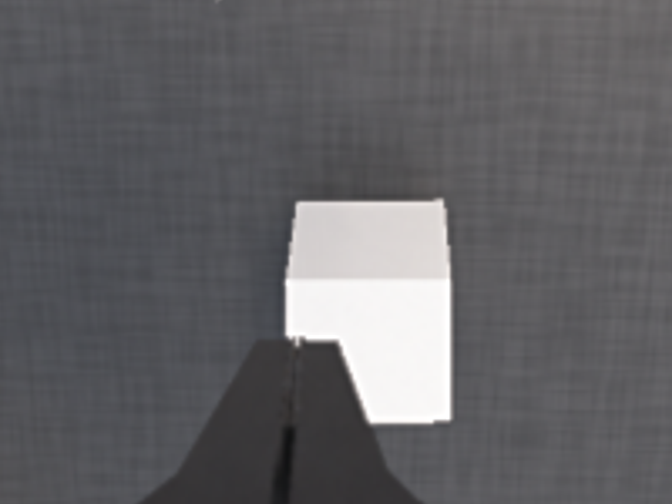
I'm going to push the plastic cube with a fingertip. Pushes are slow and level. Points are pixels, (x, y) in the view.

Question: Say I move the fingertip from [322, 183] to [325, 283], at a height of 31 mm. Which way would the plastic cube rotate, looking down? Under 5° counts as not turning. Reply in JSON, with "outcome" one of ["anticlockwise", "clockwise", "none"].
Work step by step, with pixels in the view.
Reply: In the view, it goes mostly down.
The center of mass is at [370, 307]. Projected to the push's height, it's at [370, 328].
The push's line passes left of the center of mass.
Pushing down, left of the center of mass, turns it counterclockwise.
Answer: {"outcome": "anticlockwise"}
